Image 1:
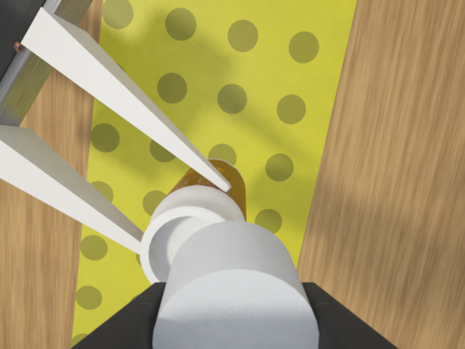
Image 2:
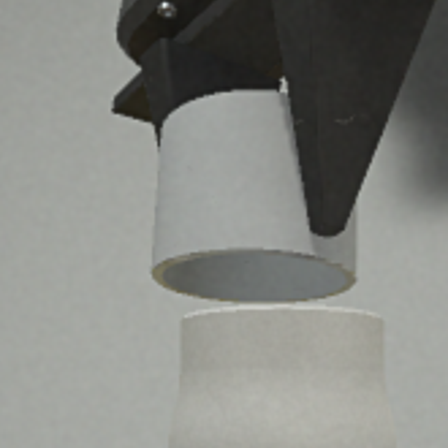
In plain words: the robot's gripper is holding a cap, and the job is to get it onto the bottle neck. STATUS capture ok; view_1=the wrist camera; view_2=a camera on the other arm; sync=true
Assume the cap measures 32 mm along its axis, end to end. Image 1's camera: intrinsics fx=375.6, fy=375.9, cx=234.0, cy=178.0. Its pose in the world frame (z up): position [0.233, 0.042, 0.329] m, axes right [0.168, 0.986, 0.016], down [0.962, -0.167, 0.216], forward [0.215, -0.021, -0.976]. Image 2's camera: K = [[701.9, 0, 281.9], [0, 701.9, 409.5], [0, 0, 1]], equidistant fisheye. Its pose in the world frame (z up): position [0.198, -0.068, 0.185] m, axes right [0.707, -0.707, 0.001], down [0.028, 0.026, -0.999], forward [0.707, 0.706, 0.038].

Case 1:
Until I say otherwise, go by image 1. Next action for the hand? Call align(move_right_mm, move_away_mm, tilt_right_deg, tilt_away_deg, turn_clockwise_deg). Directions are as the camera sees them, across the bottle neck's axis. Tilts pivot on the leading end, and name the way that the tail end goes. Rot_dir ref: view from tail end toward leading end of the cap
align(-15.7, -0.8, -4, -3, 0)
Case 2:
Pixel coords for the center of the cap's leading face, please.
x=232, y=279
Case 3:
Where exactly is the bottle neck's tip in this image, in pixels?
x=190, y=256
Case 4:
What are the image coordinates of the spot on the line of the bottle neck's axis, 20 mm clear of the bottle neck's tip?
x=180, y=282
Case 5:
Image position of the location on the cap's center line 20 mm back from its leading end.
x=234, y=316
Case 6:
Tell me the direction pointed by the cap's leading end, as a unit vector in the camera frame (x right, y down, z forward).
[-0.03, -0.25, 0.97]
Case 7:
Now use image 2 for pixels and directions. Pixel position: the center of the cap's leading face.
x=253, y=280
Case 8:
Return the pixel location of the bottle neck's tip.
x=282, y=318
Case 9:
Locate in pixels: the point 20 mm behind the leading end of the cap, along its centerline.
x=256, y=188
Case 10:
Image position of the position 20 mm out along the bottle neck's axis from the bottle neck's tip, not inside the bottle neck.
x=282, y=209
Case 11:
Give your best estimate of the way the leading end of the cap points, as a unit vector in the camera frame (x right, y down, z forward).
[-0.02, 1.00, -0.07]
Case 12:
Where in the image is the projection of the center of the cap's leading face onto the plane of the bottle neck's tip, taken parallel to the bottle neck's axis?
x=253, y=327
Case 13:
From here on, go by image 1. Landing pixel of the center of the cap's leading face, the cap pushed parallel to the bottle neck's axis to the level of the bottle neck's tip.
x=233, y=267
